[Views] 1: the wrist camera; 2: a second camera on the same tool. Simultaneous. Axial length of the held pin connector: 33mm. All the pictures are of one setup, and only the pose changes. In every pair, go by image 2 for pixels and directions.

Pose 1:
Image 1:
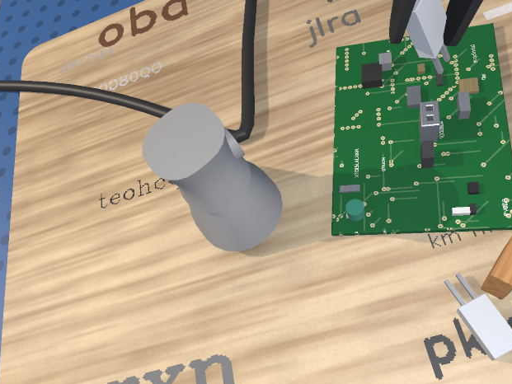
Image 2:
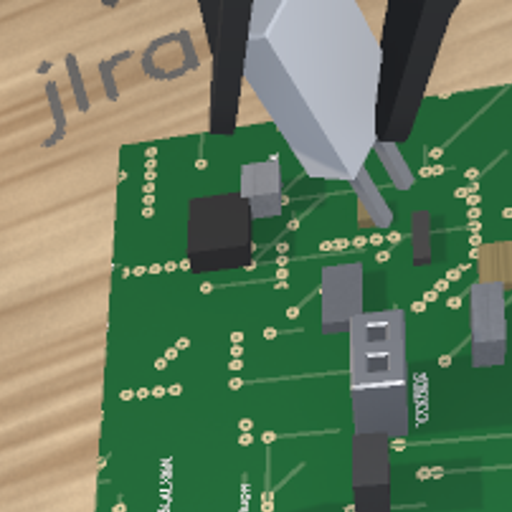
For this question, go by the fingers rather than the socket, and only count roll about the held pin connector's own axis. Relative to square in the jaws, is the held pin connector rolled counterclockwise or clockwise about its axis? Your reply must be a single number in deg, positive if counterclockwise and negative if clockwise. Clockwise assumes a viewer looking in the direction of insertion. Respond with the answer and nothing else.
-31
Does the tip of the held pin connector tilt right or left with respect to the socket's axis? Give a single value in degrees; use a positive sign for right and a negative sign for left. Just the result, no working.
20
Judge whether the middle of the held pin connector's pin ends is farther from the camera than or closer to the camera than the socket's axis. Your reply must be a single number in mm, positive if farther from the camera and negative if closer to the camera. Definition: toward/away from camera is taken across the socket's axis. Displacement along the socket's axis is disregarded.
0
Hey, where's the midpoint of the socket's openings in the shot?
(377, 347)
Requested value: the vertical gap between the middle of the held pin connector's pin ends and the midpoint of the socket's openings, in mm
26 mm

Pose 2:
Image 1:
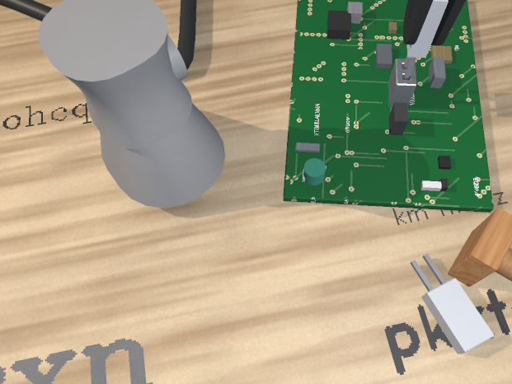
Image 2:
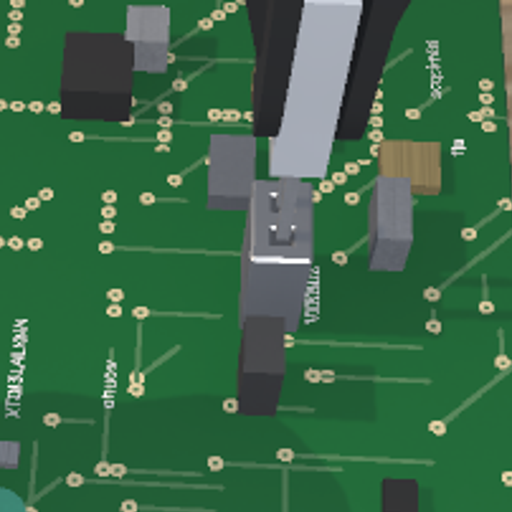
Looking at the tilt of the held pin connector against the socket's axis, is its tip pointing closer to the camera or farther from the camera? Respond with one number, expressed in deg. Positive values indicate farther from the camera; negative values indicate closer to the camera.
0
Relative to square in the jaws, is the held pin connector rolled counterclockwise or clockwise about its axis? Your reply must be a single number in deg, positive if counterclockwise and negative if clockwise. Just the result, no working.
0
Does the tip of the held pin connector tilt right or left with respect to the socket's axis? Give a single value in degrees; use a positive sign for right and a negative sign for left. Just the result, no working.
0
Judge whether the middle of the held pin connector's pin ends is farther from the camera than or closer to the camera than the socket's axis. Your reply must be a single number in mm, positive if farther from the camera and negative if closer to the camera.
0
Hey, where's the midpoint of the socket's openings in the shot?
(282, 219)
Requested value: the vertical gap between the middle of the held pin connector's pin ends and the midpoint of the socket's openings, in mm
0 mm
